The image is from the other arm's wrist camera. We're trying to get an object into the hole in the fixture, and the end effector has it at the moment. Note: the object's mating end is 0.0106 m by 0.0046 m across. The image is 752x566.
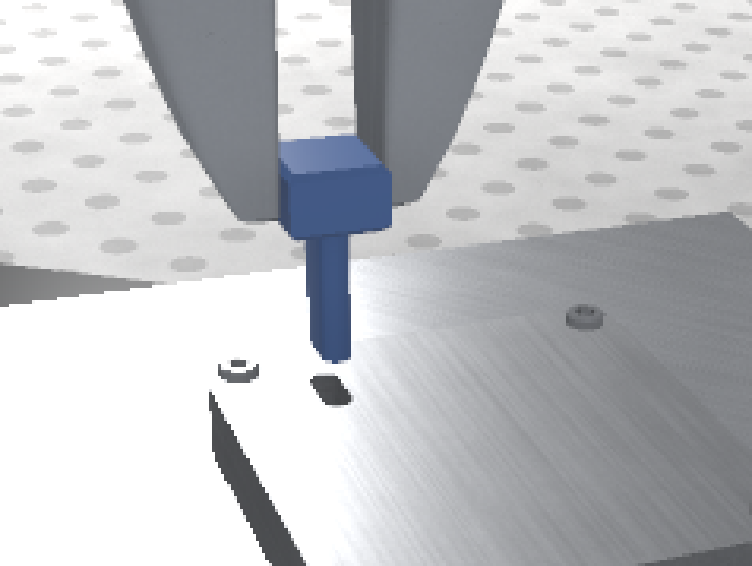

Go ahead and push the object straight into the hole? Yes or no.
Yes. It's lined up and straight, so push it straight in.
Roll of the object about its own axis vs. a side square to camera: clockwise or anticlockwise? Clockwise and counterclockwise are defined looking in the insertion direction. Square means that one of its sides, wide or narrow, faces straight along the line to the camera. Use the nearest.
Anticlockwise
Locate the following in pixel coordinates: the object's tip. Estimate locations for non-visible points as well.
(329, 347)
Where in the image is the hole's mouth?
(331, 389)
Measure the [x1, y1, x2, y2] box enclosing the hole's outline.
[309, 373, 352, 406]
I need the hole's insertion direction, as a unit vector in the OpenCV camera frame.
[-0.03, 0.81, 0.59]
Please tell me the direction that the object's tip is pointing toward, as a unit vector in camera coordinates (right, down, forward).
[-0.03, 0.81, 0.59]
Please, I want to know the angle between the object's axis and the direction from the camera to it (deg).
64°
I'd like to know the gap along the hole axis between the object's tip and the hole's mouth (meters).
0.007 m
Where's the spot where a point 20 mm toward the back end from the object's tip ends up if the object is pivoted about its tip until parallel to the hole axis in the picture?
(326, 222)
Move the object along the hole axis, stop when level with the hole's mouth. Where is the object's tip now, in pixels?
(330, 389)
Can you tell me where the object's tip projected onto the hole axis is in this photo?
(329, 347)
